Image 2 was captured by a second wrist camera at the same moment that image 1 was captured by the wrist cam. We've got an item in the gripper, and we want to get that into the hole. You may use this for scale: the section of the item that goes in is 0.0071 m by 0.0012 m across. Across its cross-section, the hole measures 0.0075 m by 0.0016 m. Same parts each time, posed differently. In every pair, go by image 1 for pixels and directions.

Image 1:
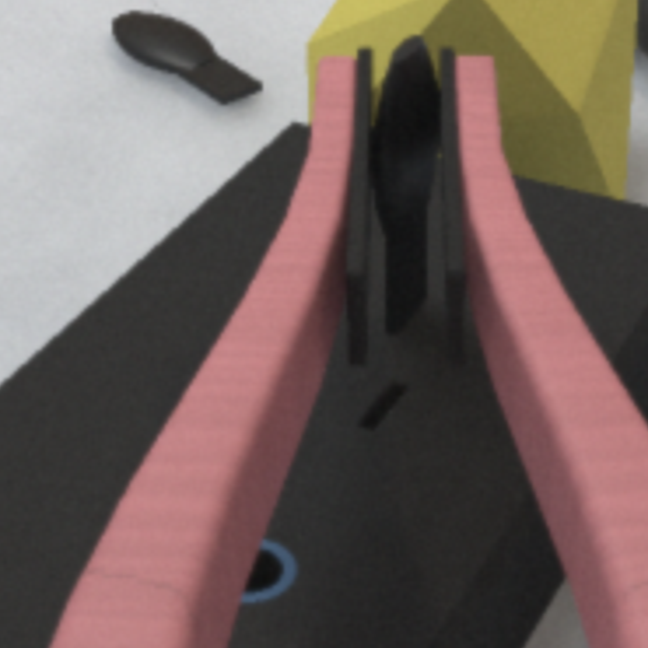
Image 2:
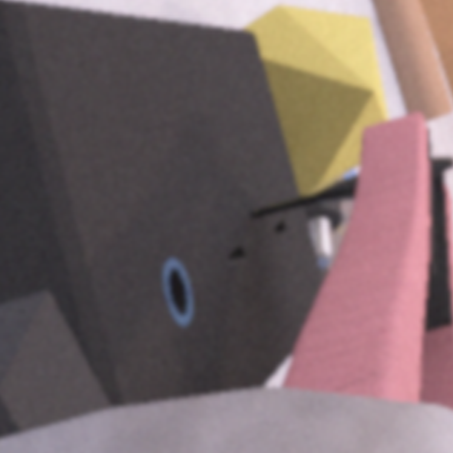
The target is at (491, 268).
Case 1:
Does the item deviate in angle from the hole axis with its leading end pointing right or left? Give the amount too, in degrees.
0.4 degrees left
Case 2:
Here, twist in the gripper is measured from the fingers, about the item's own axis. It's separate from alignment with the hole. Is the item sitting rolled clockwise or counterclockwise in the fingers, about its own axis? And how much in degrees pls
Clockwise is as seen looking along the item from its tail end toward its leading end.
26.2 degrees clockwise
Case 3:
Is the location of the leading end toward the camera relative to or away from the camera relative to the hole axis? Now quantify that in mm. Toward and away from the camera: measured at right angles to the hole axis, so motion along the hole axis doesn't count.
9 mm toward
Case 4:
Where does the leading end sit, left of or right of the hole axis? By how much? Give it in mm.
9 mm left
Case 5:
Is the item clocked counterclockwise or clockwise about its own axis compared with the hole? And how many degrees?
0.4 degrees clockwise
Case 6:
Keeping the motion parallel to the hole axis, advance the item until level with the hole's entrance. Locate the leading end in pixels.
(406, 318)

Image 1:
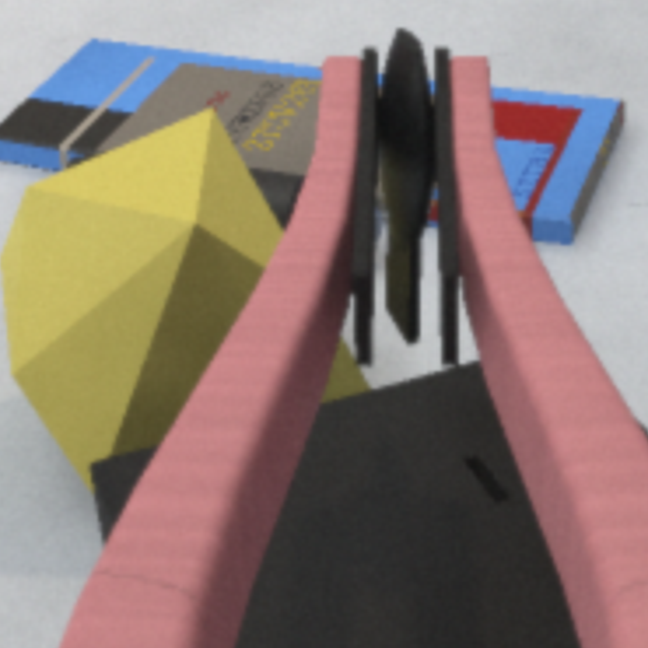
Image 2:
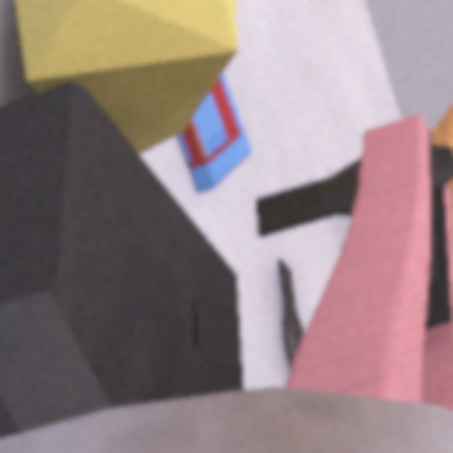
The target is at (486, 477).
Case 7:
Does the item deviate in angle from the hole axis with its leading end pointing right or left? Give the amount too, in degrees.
3.4 degrees left
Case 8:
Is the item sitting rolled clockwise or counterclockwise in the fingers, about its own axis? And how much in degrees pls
18.8 degrees counterclockwise
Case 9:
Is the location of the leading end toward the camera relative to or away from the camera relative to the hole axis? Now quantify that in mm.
10 mm away
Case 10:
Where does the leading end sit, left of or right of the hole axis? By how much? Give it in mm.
8 mm left
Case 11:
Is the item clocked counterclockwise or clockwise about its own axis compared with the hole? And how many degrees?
4.2 degrees clockwise
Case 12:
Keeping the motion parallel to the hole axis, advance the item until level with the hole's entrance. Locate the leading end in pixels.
(406, 418)

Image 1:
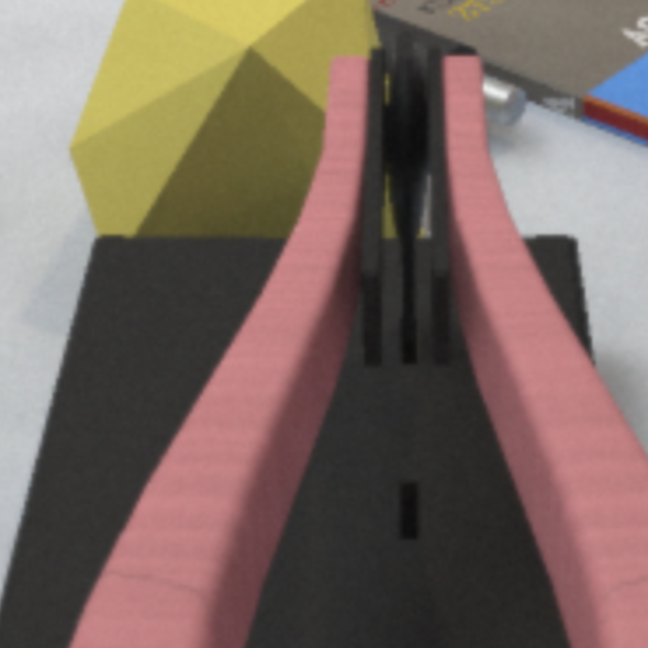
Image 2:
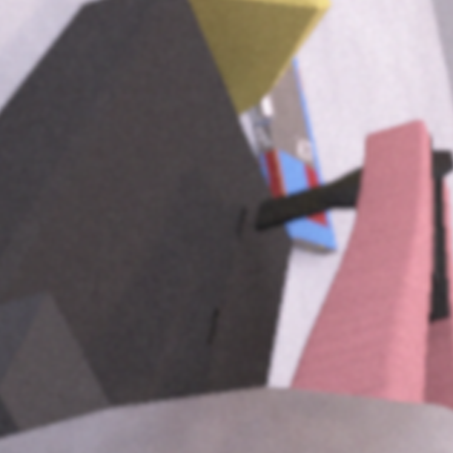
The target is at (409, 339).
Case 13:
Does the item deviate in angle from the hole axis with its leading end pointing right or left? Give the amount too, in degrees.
0.0 degrees
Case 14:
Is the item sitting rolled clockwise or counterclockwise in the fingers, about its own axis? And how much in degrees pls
0.0 degrees
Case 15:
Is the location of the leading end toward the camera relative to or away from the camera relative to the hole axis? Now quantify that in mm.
0 mm
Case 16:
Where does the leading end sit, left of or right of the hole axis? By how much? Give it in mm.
0 mm
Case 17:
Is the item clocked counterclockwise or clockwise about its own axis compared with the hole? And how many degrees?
0.0 degrees
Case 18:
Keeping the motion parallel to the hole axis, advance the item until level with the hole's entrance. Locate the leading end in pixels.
(409, 339)

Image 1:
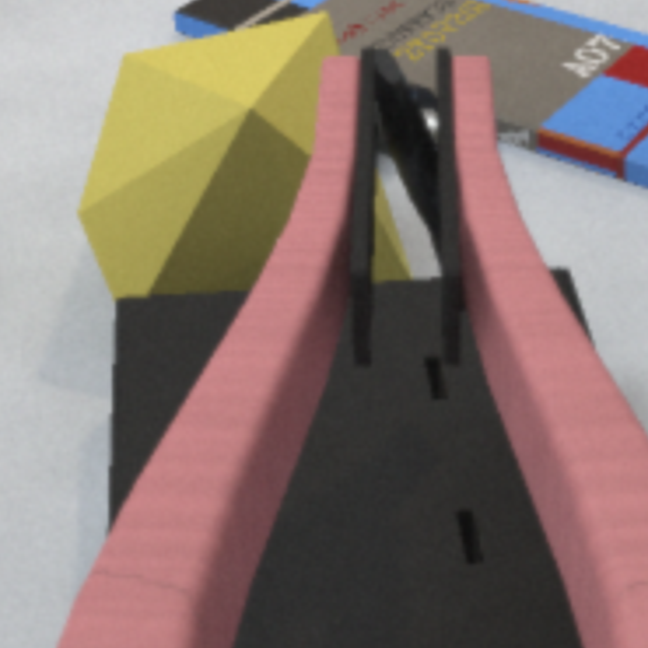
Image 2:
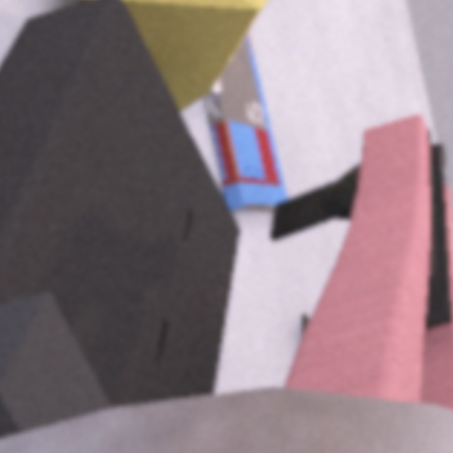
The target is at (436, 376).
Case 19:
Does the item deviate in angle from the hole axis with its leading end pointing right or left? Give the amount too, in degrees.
11.6 degrees right
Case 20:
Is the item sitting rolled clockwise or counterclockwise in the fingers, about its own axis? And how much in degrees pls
17.3 degrees counterclockwise
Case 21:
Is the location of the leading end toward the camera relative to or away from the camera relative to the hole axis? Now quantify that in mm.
3 mm toward
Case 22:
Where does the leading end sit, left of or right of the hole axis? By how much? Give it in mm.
2 mm right
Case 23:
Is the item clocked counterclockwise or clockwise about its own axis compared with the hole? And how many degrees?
9.4 degrees counterclockwise
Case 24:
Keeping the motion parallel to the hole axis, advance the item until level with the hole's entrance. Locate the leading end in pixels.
(455, 394)
